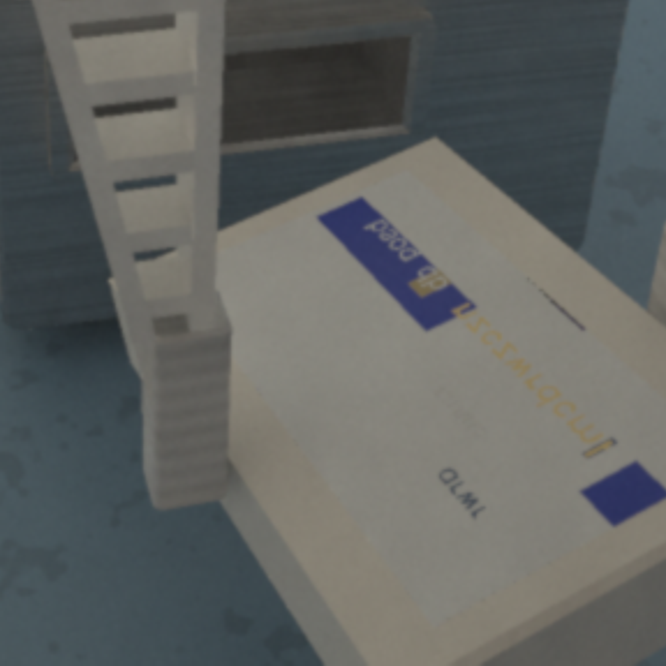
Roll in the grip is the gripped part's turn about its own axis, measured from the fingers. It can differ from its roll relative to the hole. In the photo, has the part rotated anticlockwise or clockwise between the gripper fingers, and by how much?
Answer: It has rotated 10.8° anticlockwise between the fingers.
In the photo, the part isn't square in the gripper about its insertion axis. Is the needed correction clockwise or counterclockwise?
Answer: Clockwise
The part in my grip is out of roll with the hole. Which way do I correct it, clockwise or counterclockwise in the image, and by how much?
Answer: Clockwise, by 10.3°.
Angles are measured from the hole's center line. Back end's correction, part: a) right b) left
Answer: b
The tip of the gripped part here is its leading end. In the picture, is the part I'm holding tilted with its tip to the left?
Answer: Yes
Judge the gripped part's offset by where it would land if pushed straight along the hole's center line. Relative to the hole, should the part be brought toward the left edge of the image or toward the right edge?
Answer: It should be brought toward the right edge.
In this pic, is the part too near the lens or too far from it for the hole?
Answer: Too far
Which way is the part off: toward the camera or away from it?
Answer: Away from the camera, 6 mm.
